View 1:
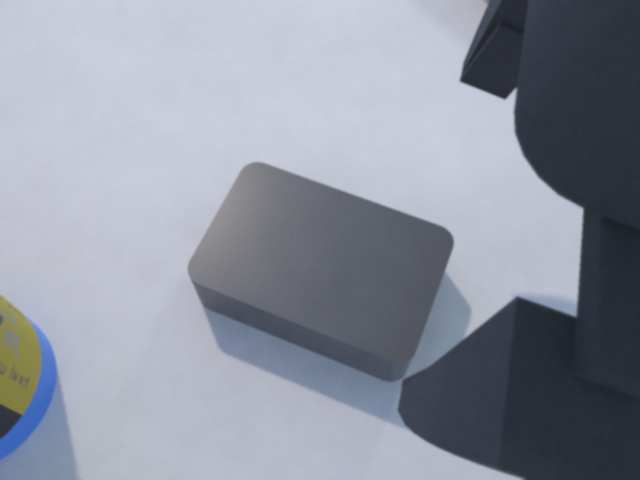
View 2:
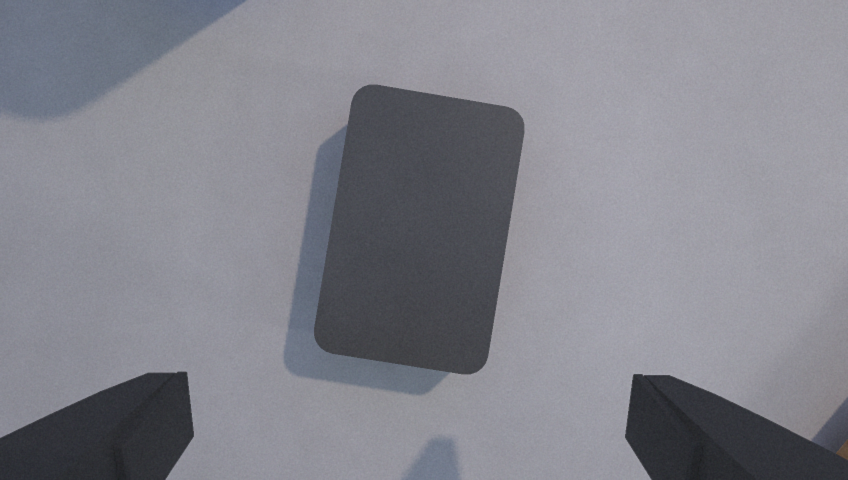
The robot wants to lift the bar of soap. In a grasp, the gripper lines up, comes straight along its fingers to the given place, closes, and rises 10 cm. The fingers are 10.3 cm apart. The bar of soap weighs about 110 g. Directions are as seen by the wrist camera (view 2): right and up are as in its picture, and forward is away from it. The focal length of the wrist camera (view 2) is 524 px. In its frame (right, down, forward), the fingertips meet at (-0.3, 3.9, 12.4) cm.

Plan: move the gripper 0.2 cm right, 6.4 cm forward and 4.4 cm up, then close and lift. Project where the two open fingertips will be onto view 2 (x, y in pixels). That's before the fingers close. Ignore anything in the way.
(275, 225) and (563, 228)

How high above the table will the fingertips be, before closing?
0.9 cm

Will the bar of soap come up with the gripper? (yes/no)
yes
